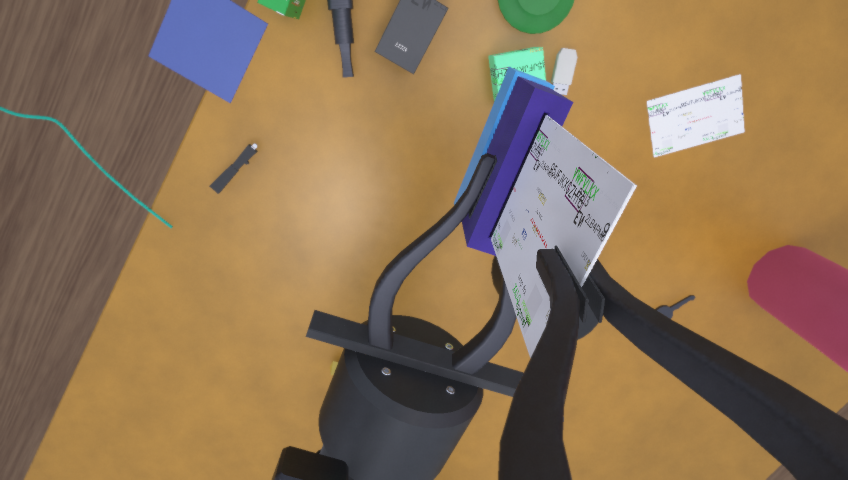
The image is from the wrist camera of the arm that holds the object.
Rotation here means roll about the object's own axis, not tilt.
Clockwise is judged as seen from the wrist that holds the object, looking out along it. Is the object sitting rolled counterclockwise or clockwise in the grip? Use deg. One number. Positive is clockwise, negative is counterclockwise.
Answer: 21
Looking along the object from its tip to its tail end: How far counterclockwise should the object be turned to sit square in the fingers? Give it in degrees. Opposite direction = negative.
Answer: -21
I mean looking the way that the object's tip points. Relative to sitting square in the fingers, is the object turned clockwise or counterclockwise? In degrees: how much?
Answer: clockwise, 21°
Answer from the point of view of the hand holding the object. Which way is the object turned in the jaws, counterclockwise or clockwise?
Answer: clockwise
